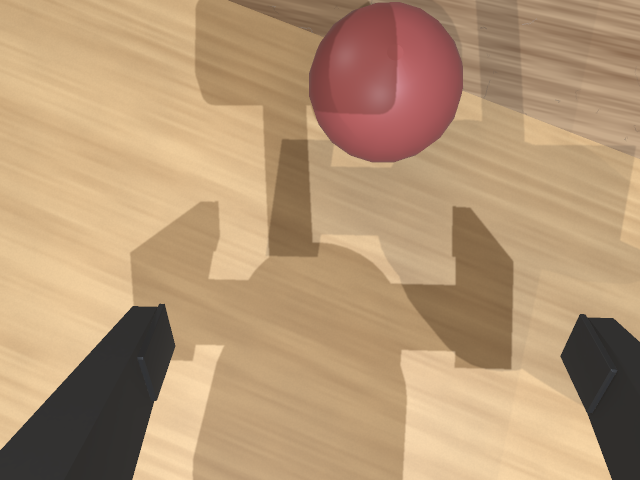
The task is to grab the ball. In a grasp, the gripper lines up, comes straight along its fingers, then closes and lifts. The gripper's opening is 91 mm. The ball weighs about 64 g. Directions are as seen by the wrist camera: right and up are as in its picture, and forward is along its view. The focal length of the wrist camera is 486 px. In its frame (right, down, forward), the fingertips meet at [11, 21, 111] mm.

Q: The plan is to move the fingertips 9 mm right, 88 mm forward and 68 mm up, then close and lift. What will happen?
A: It's held firmly, and lifts cleanly.

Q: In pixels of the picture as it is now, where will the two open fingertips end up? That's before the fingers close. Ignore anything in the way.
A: [258, 123] and [480, 127]

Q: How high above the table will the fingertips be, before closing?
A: 18 mm

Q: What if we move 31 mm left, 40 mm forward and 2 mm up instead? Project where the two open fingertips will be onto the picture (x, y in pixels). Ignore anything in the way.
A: [111, 295] and [403, 302]

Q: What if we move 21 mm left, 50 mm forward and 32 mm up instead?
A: [153, 201] and [426, 207]

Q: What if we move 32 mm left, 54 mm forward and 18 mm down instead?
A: [127, 349] and [393, 356]

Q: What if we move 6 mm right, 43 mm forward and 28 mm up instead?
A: [231, 214] and [518, 220]

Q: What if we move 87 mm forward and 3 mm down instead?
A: [235, 294] and [459, 300]

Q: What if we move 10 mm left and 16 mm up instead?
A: [126, 253] and [523, 262]
